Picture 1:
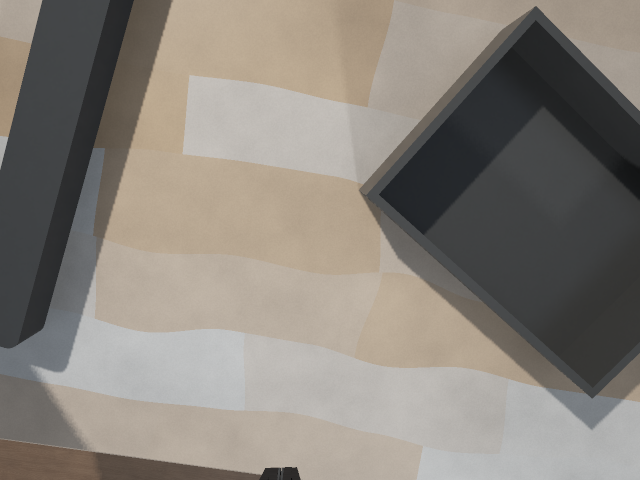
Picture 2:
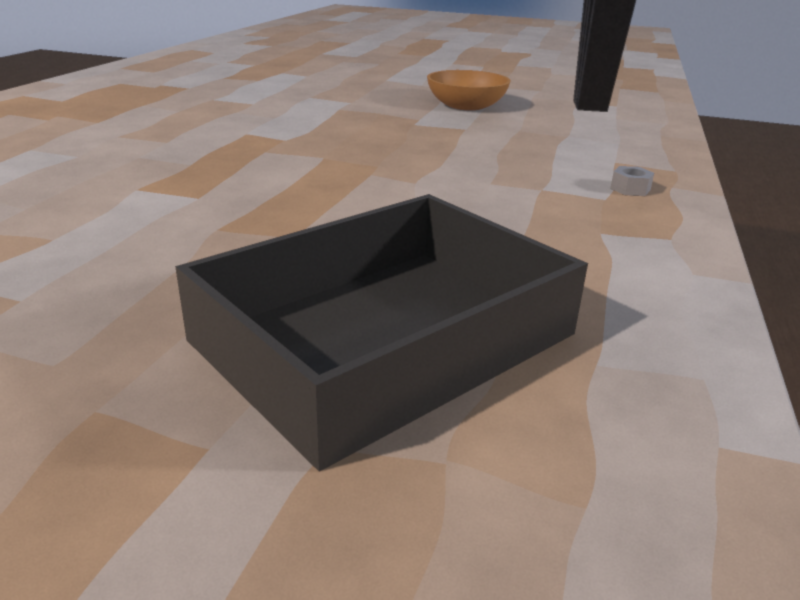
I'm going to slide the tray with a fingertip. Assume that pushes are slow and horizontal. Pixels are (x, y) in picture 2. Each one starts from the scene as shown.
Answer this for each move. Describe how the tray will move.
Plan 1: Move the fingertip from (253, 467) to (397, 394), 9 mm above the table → It slides, and turns counterclockwise by about 20° (seen from above).
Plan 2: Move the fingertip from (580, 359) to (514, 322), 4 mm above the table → It slides, and turns counterclockwise by about 15° (seen from above).
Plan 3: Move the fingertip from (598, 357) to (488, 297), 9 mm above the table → It slides, and turns counterclockwise by about 25° (seen from above).
